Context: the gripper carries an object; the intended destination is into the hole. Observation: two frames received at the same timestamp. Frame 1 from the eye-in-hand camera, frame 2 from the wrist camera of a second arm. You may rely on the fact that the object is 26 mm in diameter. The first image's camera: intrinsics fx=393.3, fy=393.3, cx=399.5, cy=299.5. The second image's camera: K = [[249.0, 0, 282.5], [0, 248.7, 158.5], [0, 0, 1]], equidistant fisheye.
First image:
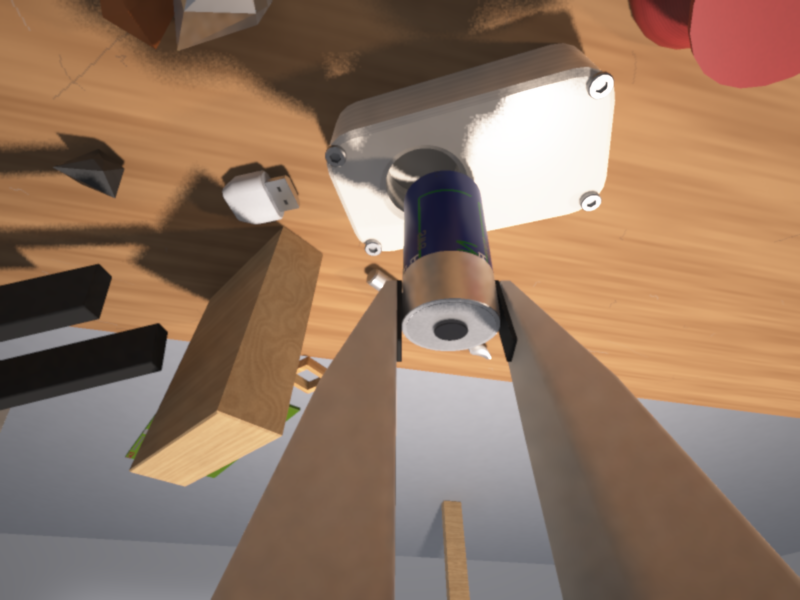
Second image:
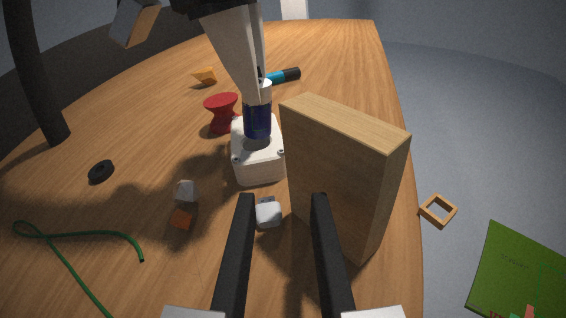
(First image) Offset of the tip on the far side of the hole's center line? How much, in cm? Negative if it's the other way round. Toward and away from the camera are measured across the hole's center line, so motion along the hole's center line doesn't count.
+0.2
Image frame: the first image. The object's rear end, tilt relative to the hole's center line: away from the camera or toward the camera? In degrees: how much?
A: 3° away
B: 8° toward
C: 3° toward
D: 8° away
D
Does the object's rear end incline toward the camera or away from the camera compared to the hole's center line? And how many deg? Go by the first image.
8° away
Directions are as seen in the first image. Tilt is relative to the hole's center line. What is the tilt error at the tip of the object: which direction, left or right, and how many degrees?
Right, 2°
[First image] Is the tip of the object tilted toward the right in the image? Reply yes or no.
yes
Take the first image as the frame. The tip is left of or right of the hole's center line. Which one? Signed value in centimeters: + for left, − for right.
-0.6
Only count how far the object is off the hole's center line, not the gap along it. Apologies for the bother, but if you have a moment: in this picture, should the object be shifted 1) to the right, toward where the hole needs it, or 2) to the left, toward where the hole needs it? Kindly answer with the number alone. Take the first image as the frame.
2
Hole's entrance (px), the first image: [423, 187]
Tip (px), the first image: [442, 202]
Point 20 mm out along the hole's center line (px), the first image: [426, 221]
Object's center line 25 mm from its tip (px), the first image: [446, 257]
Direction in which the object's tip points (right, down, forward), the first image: [0.02, -0.81, 0.59]
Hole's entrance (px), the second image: [255, 141]
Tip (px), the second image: [257, 132]
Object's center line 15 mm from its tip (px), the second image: [257, 118]
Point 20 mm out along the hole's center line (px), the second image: [252, 123]
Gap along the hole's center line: 0.7 cm
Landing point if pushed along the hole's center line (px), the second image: [258, 137]
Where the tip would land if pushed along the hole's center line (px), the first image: [441, 192]
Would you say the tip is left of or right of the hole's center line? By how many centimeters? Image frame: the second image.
0.3 cm right
